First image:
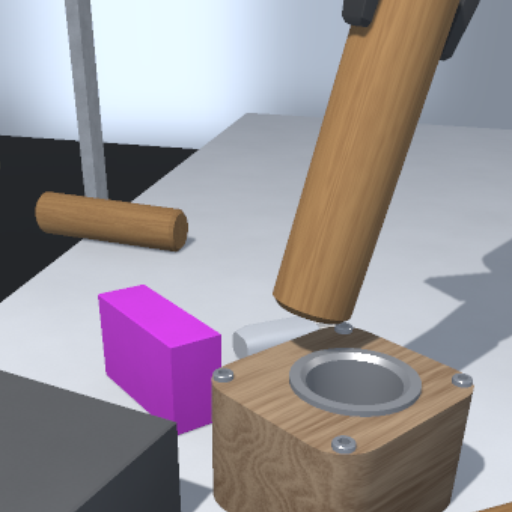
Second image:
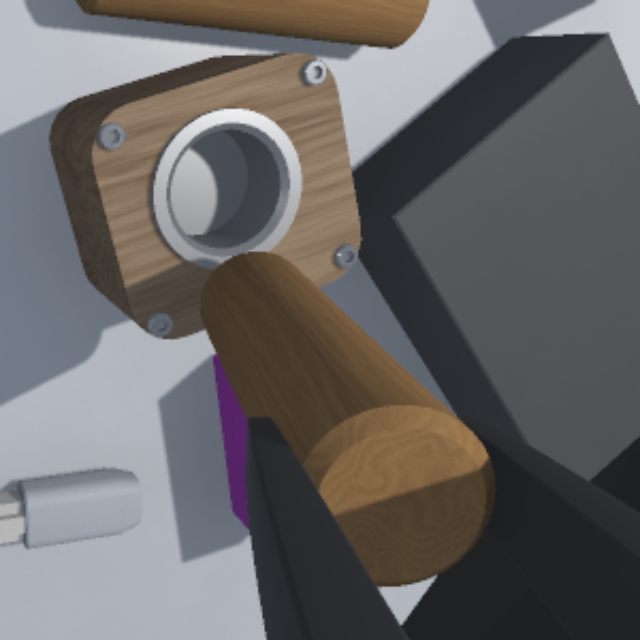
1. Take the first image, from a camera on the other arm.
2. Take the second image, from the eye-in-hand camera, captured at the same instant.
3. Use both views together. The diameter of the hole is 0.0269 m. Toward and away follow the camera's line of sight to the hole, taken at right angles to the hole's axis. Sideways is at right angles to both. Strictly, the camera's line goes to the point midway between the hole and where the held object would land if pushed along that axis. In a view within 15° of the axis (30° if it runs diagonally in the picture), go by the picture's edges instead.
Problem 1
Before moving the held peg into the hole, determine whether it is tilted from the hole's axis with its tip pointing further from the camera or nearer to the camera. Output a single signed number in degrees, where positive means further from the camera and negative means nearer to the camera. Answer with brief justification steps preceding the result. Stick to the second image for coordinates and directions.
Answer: Tip at (253, 302)
50 mm back along its center line: (313, 386)
If it were straight, that would be at (395, 383)
The difference has a component of 64.2 px nearer to the camera
At about 5.1 px/mm, that's 64.2 / 5.1 = 12.6 mm
Its back end leans asin(12.6 / 50) = 15° that way, so its tip points further from the camera
=> 15
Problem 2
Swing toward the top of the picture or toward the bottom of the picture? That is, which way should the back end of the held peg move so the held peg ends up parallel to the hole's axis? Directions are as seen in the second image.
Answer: Up
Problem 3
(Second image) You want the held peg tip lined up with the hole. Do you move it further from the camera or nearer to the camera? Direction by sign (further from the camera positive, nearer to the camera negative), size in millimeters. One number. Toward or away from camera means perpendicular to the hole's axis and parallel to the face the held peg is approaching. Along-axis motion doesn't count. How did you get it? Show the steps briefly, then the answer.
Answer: The second image: tip at (253, 302), hole at (229, 190)
The first image: tip at (310, 311), hole at (355, 377)
Let g be the gap along the axis, d the offset away from the second image's camera, and s the offset downward in the second image
s ≈ 20.3 mm
In the second image it looks 12.5 mm out along the axis: 0.45 g + 0.89 d - 0.11 s = 12.5
In the first image it looks 17.6 mm out along the axis: 0.88 g - 0.09 d + 0.46 s = 17.6
Solving: g = 10.5 mm, d = 11.2 mm
=> -11.2
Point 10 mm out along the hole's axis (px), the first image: (358, 343)
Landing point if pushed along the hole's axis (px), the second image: (231, 290)
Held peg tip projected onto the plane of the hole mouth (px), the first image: (307, 344)
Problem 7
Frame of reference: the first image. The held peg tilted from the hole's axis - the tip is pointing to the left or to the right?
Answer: Left
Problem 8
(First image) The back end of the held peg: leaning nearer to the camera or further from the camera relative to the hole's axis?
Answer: Further
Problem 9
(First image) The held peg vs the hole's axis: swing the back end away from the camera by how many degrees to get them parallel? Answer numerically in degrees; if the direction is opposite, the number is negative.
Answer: -9
